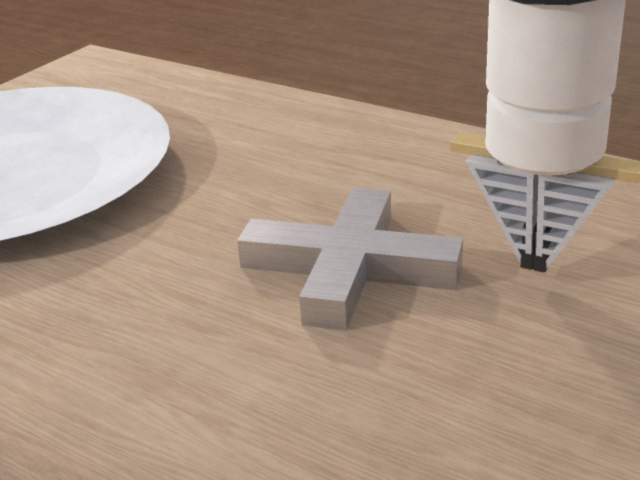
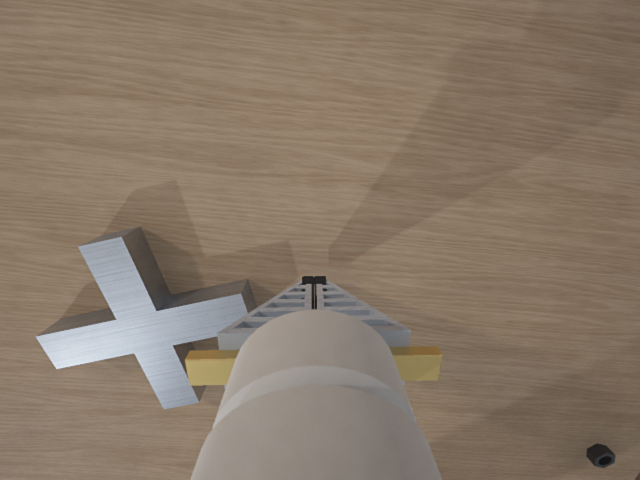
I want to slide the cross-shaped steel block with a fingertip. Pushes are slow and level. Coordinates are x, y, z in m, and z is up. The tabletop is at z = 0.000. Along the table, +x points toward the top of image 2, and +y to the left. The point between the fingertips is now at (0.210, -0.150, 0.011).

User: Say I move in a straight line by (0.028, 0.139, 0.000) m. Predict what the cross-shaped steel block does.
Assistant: It slides, and turns counterclockwise by about 30° (seen from above).

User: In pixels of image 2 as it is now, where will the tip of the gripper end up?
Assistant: (71, 243)

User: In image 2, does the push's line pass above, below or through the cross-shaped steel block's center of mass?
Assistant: Above it

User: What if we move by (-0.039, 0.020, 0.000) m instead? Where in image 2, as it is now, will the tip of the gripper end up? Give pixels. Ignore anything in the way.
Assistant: (283, 338)
